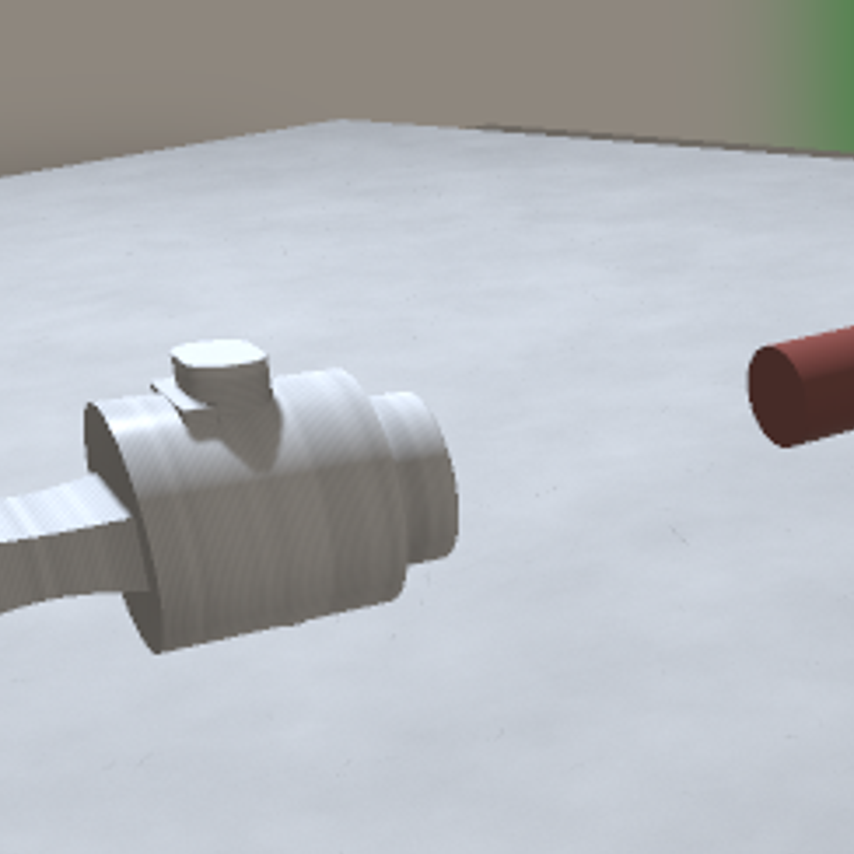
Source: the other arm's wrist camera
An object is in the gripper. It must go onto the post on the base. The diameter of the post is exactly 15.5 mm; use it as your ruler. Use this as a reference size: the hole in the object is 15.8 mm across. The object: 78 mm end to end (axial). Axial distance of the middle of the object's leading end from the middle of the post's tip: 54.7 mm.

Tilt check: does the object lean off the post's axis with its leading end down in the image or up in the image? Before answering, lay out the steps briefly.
Leading end at (425, 475)
30 mm back along its center line: (188, 518)
If it were straight, that would be at (193, 533)
The difference has a component of 15.7 px up in the image
At about 8.43 px/mm, that's 15.7 / 8.43 = 1.9 mm
Its rear end leans asin(1.9 / 30) = 4° that way, so its leading end points down in the image
=> down
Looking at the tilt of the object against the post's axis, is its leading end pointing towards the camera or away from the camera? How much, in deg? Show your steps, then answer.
If it were straight, the object would be seen about 70° from end-on
It's seen about 71° from end-on
Its rear end leans 71 - 70 = 1° away from the camera, so its leading end points towards the camera
=> towards, 1°
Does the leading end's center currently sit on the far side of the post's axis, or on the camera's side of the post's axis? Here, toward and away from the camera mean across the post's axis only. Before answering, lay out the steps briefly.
Leading end at (425, 475), post at (776, 397)
Gap along the axis ≈ 54.7 mm
Pushed straight on, it lands at (763, 391)
Its miss has a component of 11.4 px away from the camera
Scale that way ≈ 3.58 px/mm
Offset = 11.4 / 3.58 = 3.2 mm
=> far side
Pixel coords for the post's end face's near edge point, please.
(804, 390)
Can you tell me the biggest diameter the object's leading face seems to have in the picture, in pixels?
170 px
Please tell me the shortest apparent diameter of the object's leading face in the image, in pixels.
56 px
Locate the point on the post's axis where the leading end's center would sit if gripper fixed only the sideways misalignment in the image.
(436, 484)
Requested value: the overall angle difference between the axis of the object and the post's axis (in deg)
4°
